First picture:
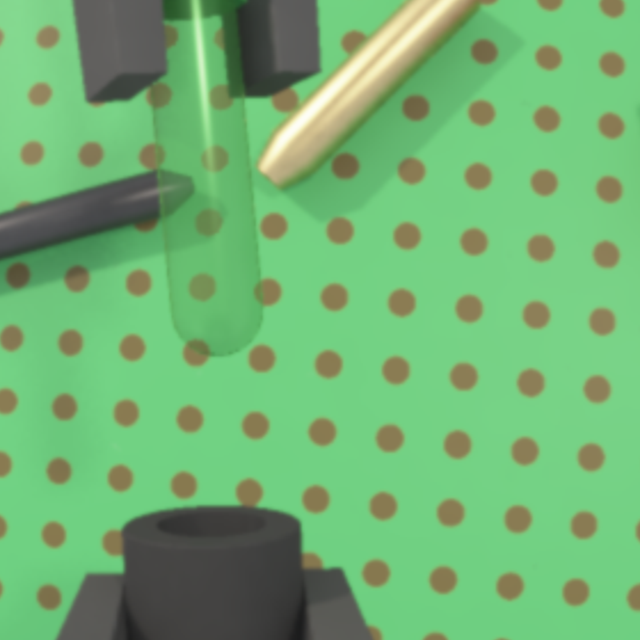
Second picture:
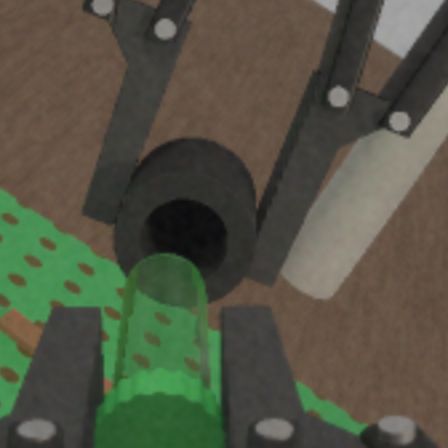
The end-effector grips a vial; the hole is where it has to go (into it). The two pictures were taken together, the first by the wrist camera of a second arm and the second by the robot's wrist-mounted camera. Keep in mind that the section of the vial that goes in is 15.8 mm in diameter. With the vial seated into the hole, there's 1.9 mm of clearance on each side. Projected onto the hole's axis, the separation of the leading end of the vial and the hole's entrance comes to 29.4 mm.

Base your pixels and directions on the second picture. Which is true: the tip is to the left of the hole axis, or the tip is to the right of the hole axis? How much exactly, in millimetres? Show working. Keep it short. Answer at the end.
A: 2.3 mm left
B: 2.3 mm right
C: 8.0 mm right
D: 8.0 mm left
Tip at [165, 280], hole at [184, 241]
Gap along the axis ≈ 29.4 mm
Pushed straight in, it lands at [174, 234]
Its miss has a component of 10.4 px to the left
Scale that way ≈ 4.53 px/mm
Offset = 10.4 / 4.53 = 2.3 mm
So: A
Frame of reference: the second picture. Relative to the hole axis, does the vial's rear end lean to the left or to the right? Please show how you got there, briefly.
Tip at [165, 280]
50 mm back along its center line: [161, 394]
If it were straight, that would be at [141, 387]
The difference has a component of 20.8 px to the right
At about 6.31 px/mm, that's 20.8 / 6.31 = 3.3 mm
Its rear end leans asin(3.3 / 50) = 4° that way, so its tip points to the left
So: right
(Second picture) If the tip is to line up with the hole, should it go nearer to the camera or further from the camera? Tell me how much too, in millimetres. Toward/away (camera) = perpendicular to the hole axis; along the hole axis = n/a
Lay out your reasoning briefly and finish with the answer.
The second picture: tip at [165, 280], hole at [184, 241]
The first picture: tip at [221, 355], hole at [211, 523]
Let g be the gap along the axis, d the offset away from the second picture's camera, and s the offset to the right in the second picture
s ≈ -2.3 mm
In the second picture it looks 8.2 mm out along the axis: 0.32 g + 0.95 d + 0.01 s = 8.2
In the first picture it looks 28.5 mm out along the axis: 0.97 g + 0.23 d - 0.04 s = 28.5
Solving: g = 29.6 mm, d = -1.3 mm
So: 1.3 mm further
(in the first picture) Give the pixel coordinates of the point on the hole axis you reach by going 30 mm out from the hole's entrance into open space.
[207, 352]
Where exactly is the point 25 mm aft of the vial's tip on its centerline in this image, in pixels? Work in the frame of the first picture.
[207, 209]
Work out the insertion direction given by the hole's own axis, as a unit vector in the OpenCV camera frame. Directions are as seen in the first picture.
[0.02, 0.99, 0.12]
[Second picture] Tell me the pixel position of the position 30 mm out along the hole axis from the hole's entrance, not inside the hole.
[175, 288]
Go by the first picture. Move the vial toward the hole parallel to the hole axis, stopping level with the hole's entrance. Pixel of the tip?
[225, 524]
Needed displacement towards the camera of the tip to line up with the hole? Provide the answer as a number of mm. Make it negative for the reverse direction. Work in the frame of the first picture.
-0.8
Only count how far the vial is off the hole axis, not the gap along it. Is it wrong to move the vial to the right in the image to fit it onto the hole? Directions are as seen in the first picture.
Yes
